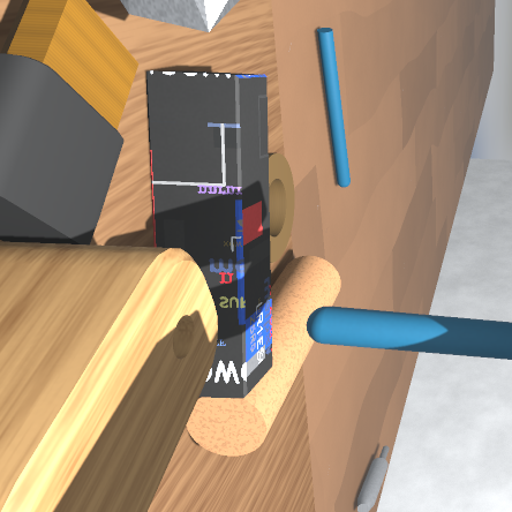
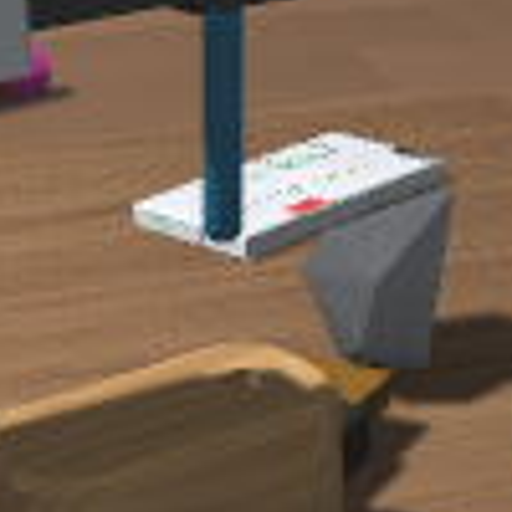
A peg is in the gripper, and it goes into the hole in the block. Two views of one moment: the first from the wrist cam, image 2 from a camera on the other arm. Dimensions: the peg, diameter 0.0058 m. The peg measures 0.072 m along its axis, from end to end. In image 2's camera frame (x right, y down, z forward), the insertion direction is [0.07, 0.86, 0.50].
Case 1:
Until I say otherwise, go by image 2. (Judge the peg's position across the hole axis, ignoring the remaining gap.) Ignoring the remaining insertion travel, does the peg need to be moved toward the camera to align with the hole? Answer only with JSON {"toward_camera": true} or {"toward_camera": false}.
{"toward_camera": true}
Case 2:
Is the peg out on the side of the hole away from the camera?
Yes
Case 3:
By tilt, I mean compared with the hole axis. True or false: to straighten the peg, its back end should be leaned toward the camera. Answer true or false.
false
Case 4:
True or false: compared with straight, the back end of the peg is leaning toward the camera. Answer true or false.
true
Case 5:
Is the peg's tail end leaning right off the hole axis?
yes
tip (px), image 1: (307, 323)
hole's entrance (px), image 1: (183, 336)
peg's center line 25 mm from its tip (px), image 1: (470, 337)
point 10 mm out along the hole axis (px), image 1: (248, 338)
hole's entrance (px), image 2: (244, 377)
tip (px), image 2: (223, 242)
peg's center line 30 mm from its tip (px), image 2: (222, 41)
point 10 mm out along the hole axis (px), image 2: (241, 314)
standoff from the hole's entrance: 20 mm
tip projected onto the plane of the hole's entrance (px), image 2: (229, 368)
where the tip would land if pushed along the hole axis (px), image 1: (176, 318)
